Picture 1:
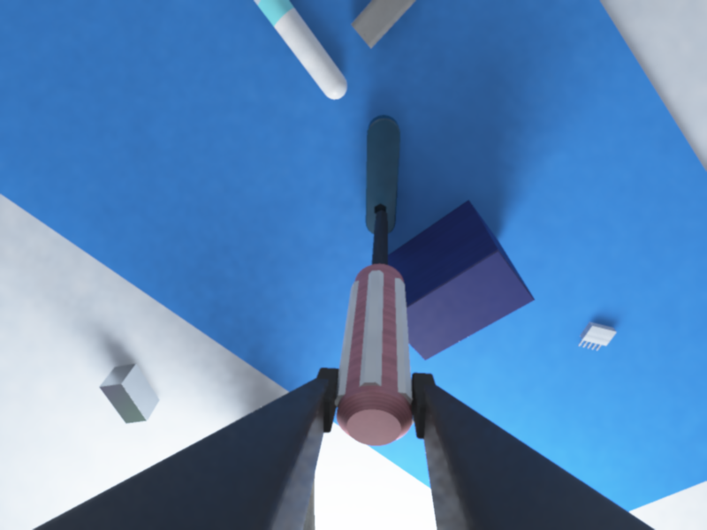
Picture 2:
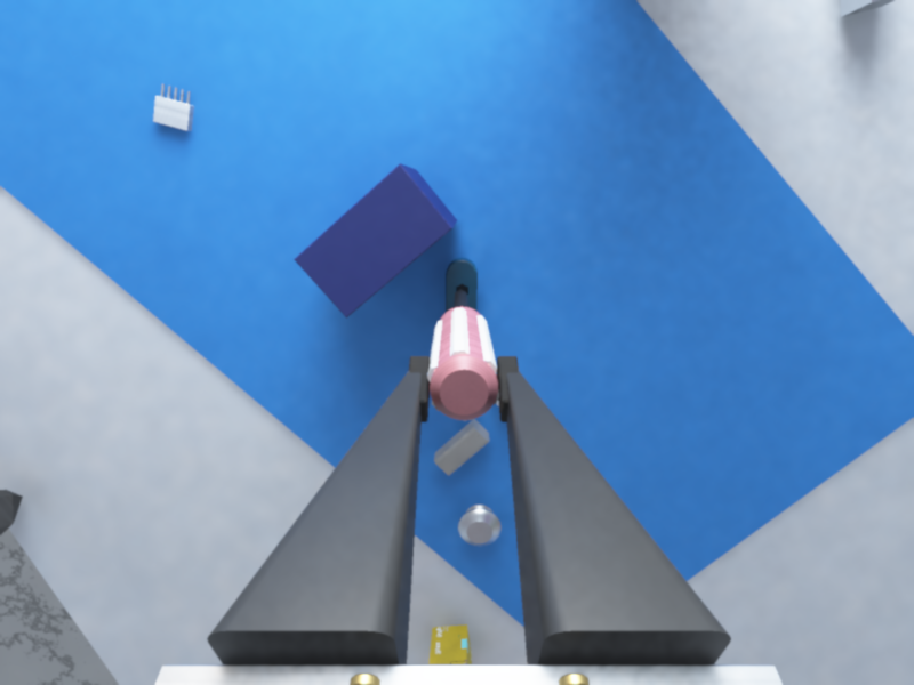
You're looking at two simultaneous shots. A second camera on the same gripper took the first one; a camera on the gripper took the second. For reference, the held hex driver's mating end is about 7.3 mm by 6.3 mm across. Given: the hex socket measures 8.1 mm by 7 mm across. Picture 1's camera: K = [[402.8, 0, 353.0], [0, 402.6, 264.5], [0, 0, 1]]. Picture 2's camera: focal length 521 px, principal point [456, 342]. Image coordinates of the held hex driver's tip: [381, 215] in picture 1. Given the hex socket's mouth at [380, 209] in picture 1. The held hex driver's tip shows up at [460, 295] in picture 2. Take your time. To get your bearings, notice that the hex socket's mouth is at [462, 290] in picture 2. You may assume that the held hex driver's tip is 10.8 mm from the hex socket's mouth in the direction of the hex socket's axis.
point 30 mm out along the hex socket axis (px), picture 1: [381, 231]
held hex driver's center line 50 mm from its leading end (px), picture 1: [380, 257]
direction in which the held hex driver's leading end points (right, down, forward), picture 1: [0.07, -0.49, 0.87]
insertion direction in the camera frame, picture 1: [0.04, -0.49, 0.87]
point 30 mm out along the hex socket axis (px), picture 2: [460, 301]
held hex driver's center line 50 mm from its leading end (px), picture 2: [461, 317]
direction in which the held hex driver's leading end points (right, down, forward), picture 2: [0.00, -0.28, 0.96]
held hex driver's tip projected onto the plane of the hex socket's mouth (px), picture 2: [461, 292]
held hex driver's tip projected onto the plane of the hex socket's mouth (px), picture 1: [381, 208]

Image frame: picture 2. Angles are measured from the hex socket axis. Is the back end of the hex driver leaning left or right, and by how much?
Right, 1.9°

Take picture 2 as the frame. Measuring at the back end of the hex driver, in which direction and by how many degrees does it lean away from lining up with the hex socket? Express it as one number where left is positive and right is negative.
-1.9°

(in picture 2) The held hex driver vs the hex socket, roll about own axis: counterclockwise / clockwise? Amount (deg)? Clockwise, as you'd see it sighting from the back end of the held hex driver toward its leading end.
0.0°

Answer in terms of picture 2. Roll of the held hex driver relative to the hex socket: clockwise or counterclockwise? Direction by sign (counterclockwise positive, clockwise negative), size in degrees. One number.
0.0

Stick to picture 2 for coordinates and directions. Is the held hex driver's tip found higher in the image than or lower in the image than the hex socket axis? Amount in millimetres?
lower, 0.8 mm

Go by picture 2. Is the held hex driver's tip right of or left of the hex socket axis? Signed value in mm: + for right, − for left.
-0.5

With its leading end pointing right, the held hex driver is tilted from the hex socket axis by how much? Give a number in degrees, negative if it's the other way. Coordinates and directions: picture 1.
+1.9

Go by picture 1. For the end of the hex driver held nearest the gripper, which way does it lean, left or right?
left
